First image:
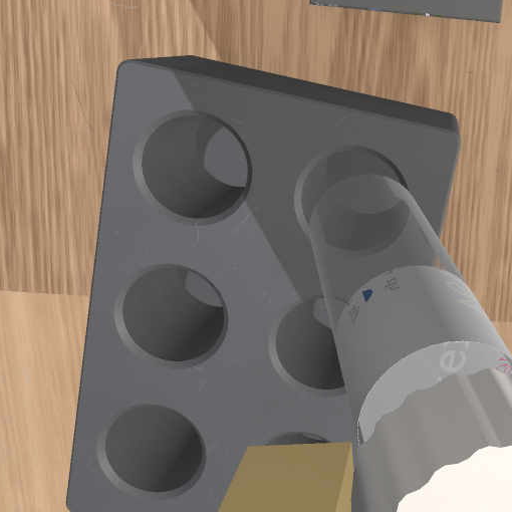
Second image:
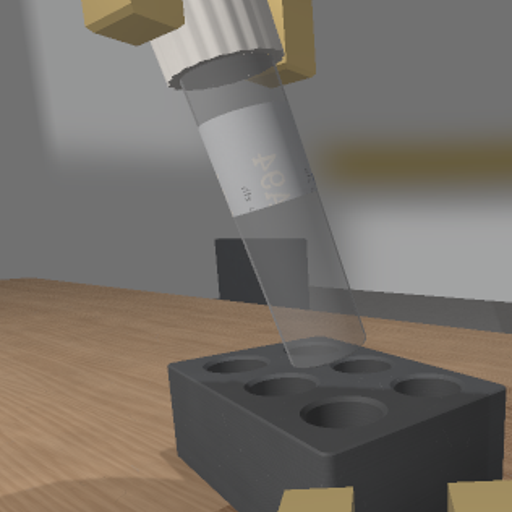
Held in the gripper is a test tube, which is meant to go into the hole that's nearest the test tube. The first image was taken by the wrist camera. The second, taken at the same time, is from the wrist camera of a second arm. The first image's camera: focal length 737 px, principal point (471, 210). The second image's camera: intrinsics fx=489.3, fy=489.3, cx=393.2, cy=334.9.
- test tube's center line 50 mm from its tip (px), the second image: (278, 209)
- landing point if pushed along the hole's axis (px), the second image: (332, 415)
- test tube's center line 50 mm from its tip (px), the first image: (407, 326)
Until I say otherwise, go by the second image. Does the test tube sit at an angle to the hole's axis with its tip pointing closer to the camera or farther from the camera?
farther
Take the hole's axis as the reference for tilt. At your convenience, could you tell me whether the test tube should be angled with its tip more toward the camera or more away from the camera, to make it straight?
Toward
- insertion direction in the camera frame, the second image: [0.01, 0.98, 0.22]
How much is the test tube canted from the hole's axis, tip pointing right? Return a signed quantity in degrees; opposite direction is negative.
17
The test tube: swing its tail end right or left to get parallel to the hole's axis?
right
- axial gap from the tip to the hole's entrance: 23.7 mm
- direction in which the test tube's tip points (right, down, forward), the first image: [-0.29, -0.37, 0.88]
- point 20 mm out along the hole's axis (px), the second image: (342, 358)
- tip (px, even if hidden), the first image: (365, 224)
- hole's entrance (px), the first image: (352, 202)
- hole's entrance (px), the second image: (344, 410)
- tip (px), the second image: (329, 351)
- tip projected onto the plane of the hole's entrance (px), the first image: (374, 203)
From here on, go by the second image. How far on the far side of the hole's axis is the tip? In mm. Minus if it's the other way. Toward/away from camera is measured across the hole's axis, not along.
-4.2
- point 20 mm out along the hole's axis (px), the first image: (342, 219)
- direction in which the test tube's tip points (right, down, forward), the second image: [0.28, 0.90, 0.33]
